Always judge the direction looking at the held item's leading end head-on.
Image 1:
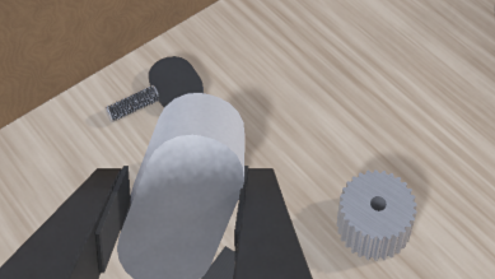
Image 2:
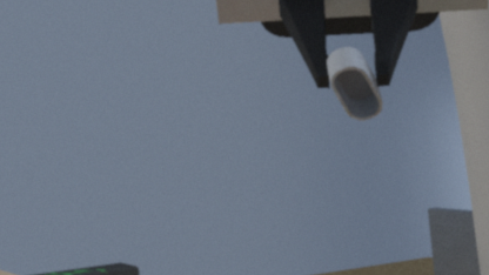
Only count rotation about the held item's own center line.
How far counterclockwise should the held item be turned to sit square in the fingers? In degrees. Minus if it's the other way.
-22
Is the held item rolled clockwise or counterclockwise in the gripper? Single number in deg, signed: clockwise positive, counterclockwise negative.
-22
